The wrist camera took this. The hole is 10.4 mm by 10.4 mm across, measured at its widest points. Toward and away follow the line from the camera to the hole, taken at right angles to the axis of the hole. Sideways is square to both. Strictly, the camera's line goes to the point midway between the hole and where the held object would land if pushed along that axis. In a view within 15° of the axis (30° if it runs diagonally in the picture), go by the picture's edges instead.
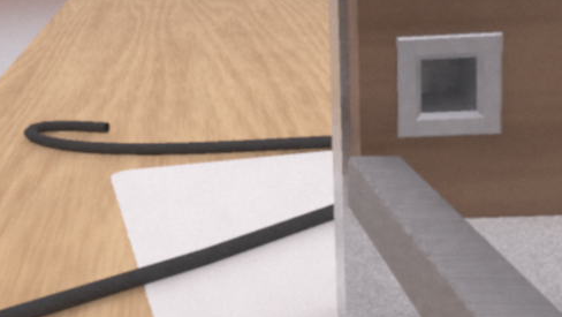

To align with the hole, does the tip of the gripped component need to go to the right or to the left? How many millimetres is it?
Right, 21.1 mm
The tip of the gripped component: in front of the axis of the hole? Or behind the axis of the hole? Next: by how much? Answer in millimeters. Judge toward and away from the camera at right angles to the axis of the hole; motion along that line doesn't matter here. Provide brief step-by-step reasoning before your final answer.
Tip at (374, 182), hole at (449, 86)
Gap along the axis ≈ 6.2 mm
Pushed straight in, it lands at (371, 173)
Its miss has a component of 37.1 px away from the viewer
Scale that way ≈ 5.04 px/mm
Offset = 37.1 / 5.04 = 7.4 mm
Answer: Behind, 7.4 mm
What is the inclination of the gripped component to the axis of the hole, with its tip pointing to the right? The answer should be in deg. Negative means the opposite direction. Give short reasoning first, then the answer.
Tip at (374, 182)
50 mm back along its center line: (441, 263)
If it were straight, that would be at (410, 278)
The difference has a component of 34.6 px to the right
At about 7.07 px/mm, that's 34.6 / 7.07 = 4.9 mm
Its back end leans asin(4.9 / 50) = 6° that way, so its tip points to the left
Answer: -6
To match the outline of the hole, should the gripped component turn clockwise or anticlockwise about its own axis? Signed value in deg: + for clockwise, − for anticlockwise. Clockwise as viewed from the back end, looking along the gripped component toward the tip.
-3
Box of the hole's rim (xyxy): [421, 57, 478, 114]
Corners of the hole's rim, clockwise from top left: (421, 60), (478, 57), (477, 112), (422, 114)
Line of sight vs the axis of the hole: 15 degrees
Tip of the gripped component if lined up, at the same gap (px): (455, 92)
